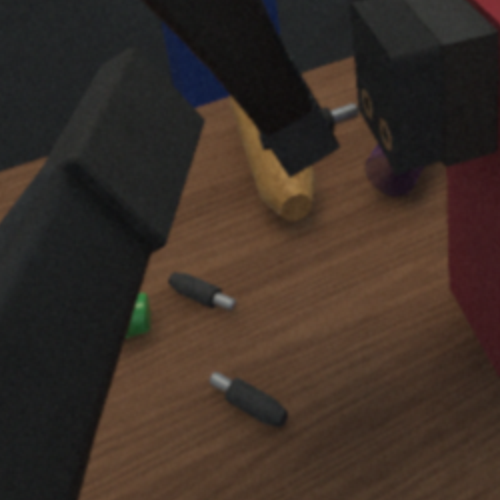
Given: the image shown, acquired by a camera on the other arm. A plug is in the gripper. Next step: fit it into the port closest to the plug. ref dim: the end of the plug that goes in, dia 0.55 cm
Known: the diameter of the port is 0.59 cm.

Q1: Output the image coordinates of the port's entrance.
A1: (367, 103)

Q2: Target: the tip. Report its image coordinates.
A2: (357, 109)

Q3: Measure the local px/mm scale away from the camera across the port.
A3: 0.6

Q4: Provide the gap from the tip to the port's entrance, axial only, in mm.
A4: 3.6 mm

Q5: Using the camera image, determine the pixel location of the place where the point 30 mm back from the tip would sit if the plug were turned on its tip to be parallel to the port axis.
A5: (279, 130)

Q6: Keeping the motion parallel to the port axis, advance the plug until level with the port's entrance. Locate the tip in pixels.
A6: (366, 107)

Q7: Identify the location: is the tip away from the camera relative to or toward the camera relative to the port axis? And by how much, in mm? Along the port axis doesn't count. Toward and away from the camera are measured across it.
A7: Can't tell exactly from this view: somewhere between 5.0 mm toward and 8.0 mm away. A closer look or another angle would help.

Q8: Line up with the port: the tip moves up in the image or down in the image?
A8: up

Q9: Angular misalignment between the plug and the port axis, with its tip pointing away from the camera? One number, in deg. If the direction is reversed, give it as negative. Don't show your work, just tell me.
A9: 4

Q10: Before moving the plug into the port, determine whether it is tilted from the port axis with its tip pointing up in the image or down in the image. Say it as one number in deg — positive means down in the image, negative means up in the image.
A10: -3

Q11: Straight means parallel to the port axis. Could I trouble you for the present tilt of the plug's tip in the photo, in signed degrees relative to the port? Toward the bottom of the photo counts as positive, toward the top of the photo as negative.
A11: -3°
